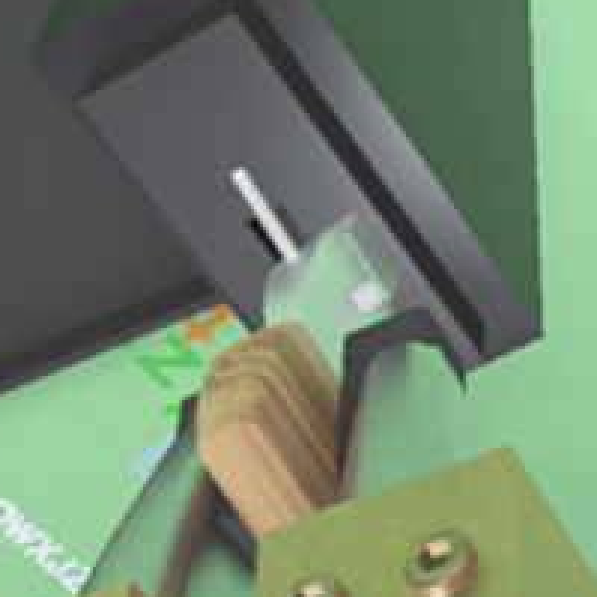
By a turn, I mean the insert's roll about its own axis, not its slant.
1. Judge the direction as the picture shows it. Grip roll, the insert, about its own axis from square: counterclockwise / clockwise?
Counterclockwise

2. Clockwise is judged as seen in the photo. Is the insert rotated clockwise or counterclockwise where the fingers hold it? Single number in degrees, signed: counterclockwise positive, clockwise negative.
7
